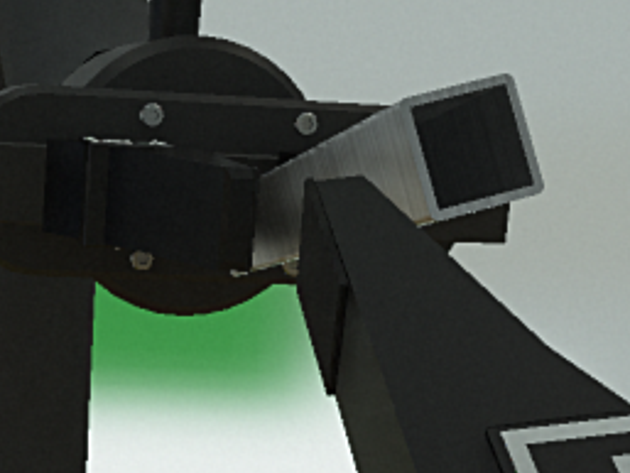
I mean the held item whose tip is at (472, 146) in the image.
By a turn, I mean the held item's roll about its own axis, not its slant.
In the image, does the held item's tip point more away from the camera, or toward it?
Toward

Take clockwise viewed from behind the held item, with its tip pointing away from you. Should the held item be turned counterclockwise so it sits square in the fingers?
Yes

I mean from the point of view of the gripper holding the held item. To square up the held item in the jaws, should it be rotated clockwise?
No

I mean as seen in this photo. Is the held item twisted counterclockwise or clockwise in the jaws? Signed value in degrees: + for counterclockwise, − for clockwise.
17

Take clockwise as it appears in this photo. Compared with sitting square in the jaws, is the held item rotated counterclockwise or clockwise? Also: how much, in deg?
Counterclockwise, 17°
